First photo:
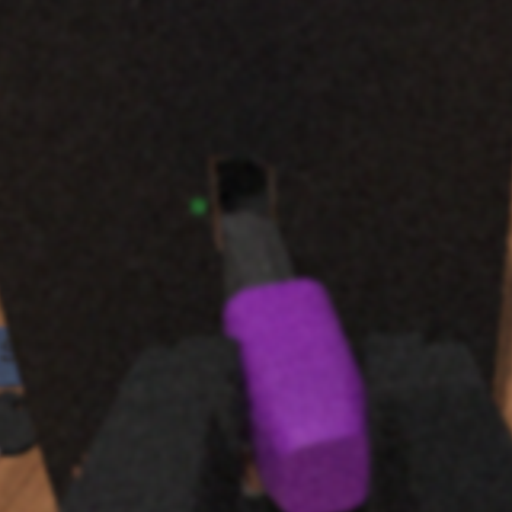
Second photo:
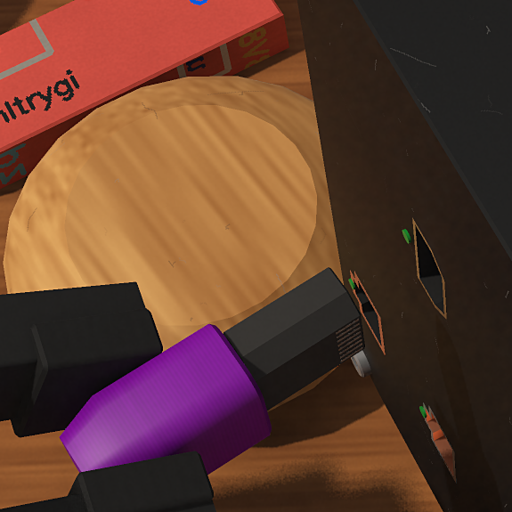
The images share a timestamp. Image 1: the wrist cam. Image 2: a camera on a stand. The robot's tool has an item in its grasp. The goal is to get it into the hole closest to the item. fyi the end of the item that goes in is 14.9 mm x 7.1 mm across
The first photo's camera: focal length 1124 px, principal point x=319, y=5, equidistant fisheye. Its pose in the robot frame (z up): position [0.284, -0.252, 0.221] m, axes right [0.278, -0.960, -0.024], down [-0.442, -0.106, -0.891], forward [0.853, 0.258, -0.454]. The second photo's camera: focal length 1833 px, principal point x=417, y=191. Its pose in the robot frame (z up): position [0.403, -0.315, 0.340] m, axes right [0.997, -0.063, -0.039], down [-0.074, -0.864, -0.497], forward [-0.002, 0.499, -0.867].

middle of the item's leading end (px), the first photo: x=249, y=254
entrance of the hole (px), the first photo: x=244, y=201
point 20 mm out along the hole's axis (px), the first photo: x=255, y=293
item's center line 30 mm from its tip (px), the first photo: x=303, y=414
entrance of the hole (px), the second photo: x=430, y=273
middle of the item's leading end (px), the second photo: x=348, y=311
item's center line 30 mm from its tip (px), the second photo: x=151, y=435
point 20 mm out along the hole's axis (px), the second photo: x=293, y=338
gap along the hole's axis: 11.9 mm
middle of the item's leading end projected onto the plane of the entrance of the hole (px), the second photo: x=429, y=273
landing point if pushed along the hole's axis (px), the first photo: x=242, y=201
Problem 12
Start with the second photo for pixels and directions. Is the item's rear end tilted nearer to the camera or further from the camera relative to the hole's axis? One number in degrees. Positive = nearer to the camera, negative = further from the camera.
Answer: 2.9
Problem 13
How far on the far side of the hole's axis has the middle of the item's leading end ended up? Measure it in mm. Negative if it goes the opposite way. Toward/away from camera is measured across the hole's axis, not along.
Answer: 0.1
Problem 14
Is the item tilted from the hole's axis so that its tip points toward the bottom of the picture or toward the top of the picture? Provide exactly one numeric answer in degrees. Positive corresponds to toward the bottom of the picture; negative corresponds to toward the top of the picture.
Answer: -6.9
